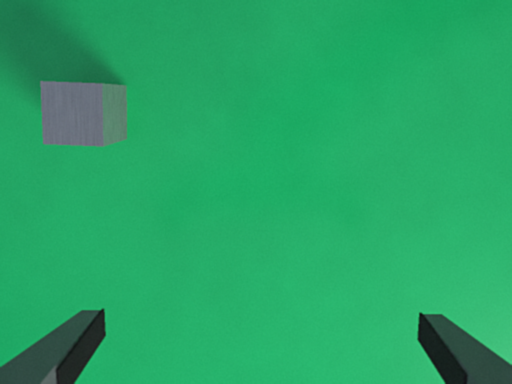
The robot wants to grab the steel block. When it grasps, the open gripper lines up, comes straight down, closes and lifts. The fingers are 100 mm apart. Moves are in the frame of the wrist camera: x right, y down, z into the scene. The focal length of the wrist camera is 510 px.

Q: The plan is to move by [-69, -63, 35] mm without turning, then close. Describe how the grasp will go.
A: It's held firmly, and lifts cleanly.
